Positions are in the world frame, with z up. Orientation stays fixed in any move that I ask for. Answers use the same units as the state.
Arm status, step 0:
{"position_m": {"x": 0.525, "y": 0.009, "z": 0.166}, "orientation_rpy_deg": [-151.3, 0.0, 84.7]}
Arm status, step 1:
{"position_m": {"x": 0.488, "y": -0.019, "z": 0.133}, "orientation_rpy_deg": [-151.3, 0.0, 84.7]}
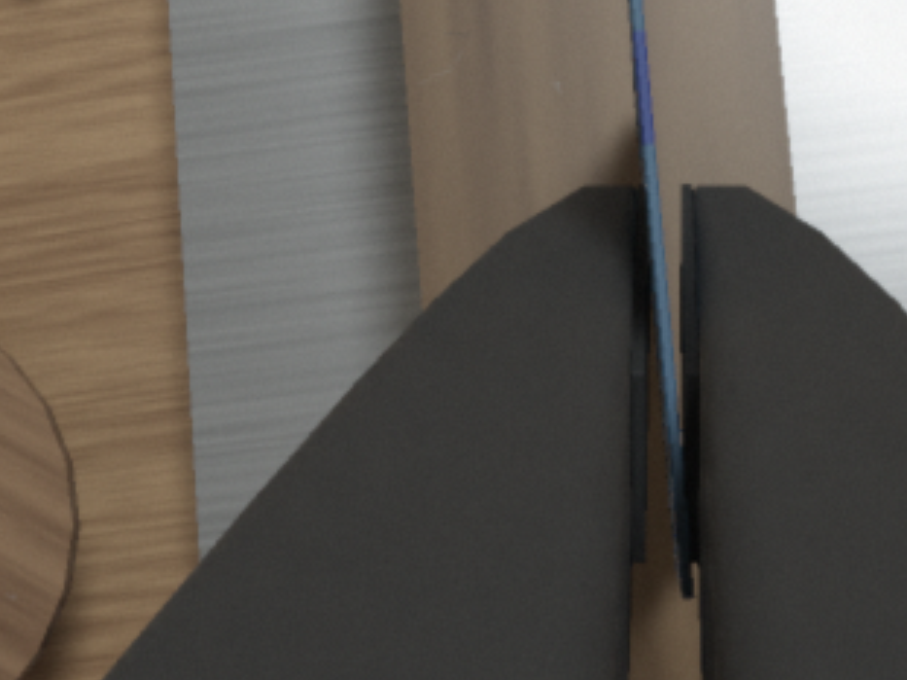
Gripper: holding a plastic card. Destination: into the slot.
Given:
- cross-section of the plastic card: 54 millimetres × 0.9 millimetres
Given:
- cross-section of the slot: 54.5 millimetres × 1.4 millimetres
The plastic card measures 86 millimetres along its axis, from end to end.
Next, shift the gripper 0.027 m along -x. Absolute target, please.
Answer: {"x": 0.461, "y": -0.019, "z": 0.133}
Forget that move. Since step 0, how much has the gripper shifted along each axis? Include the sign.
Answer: {"x": -0.037, "y": -0.028, "z": -0.033}
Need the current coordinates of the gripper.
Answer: {"x": 0.488, "y": -0.019, "z": 0.133}
